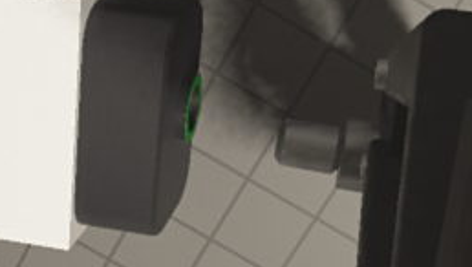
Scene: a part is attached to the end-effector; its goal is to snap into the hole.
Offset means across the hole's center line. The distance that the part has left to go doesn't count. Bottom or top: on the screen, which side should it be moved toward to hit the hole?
top
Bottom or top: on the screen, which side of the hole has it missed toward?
bottom
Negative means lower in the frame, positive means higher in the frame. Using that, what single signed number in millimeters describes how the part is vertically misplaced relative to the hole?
-3.9 mm
